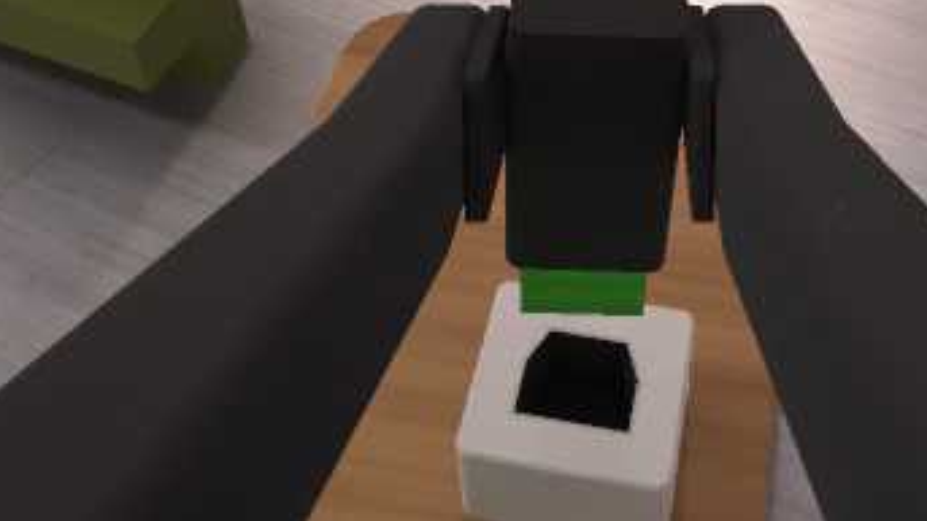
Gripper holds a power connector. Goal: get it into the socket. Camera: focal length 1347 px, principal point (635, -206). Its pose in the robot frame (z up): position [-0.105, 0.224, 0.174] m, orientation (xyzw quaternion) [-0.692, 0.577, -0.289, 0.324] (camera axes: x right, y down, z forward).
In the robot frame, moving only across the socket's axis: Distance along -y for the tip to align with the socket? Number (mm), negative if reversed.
0
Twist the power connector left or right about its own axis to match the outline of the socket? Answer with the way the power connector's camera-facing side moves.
Left
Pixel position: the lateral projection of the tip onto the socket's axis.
(580, 283)
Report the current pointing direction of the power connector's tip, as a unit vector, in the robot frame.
[0.01, 0.03, -1.00]
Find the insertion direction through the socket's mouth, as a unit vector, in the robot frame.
[0.00, 0.00, -1.00]
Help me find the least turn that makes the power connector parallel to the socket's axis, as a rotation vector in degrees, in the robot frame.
[-2, 1, 0]
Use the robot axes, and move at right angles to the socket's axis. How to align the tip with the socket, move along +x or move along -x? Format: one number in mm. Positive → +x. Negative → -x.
-1
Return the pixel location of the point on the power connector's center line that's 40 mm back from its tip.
(597, 25)
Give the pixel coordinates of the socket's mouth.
(580, 378)
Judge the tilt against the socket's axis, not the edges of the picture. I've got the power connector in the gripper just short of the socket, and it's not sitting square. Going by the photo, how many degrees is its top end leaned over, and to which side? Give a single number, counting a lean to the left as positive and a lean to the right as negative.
-2°
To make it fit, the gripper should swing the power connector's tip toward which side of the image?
Right
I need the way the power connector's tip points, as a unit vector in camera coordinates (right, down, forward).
[-0.06, 0.77, 0.63]
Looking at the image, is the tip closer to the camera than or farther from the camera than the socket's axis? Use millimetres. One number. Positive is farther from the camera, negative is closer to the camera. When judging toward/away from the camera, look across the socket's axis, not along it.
1
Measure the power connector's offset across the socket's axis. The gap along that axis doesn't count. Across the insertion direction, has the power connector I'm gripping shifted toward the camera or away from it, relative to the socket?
It has shifted away from the camera.
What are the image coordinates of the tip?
(583, 272)
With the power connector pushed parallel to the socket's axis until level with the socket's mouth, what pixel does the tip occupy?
(582, 367)
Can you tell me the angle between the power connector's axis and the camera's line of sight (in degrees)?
31°
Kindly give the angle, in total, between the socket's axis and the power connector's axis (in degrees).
2°
